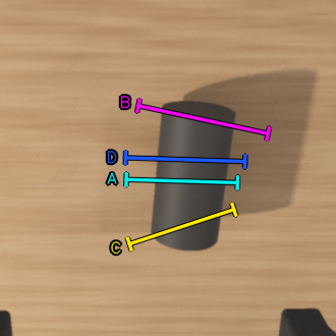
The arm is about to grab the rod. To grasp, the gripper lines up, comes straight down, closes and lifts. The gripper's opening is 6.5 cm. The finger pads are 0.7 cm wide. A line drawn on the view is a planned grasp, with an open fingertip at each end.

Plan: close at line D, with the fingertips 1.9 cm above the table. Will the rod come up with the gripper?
Yes.
